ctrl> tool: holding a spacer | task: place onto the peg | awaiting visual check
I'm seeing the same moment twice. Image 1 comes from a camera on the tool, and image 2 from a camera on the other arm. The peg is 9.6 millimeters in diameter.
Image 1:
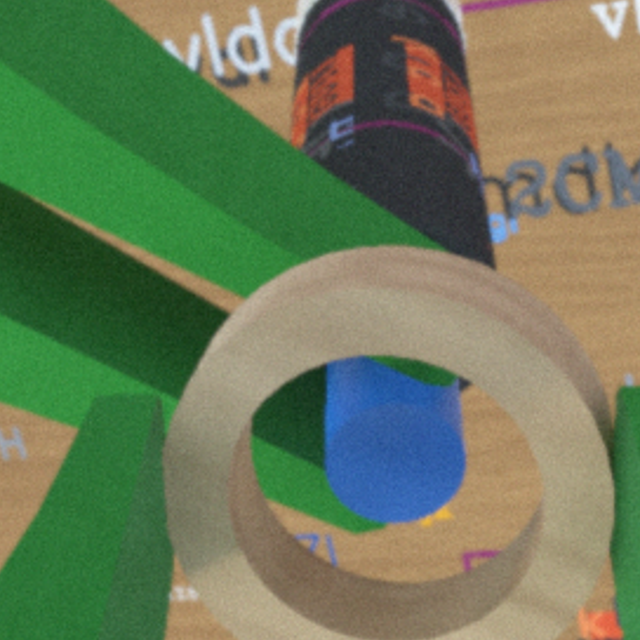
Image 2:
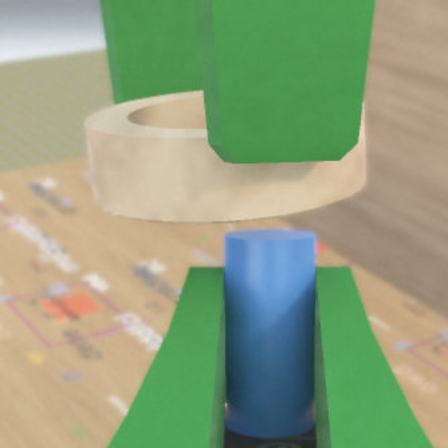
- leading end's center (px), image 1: x=399, y=449
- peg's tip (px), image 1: x=395, y=464
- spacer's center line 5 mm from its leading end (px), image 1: x=390, y=483
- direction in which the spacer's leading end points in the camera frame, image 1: [0.11, -0.44, 0.89]
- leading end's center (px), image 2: x=230, y=187
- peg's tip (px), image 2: x=269, y=234
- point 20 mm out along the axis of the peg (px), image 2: x=269, y=35
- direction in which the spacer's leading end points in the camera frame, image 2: [0.06, 0.93, 0.37]
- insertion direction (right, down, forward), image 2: [0.00, 0.98, 0.21]
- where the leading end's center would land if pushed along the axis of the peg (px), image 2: x=231, y=236
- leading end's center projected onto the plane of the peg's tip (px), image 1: x=397, y=410

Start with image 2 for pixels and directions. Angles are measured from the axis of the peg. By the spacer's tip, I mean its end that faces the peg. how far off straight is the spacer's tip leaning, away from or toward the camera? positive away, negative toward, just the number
+9°

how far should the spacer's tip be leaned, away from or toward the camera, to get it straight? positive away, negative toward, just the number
-9°

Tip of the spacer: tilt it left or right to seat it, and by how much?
Left by 4°

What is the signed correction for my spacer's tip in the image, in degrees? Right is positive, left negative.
-4°

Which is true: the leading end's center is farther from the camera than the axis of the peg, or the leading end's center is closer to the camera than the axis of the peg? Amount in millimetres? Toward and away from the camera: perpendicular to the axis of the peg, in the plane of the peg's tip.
closer, 1 mm

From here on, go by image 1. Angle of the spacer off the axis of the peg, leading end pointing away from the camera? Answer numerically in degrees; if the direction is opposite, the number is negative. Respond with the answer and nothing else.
7

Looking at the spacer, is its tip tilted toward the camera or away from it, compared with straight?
away
